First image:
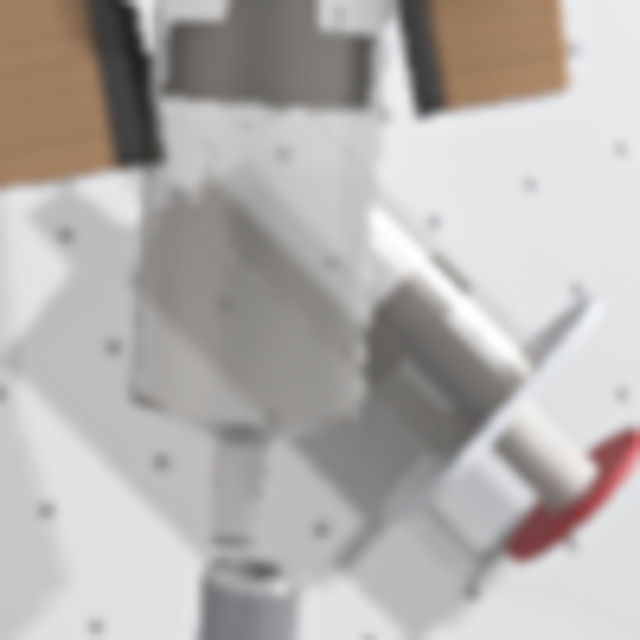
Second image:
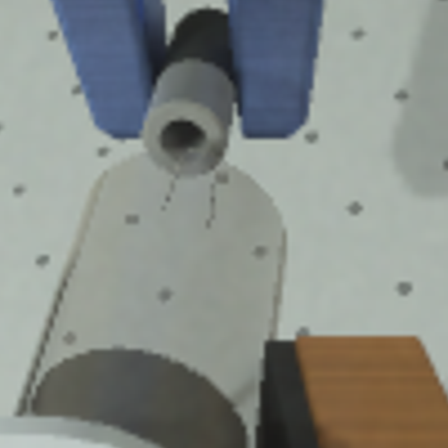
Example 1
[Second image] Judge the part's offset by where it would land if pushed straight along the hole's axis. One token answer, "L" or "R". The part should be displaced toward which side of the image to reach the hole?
L

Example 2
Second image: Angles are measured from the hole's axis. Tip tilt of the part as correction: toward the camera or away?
As correction, the tip should be tilted 5° away from the camera.

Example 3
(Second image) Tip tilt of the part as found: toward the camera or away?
As found, the tip is tilted 5° toward the camera.
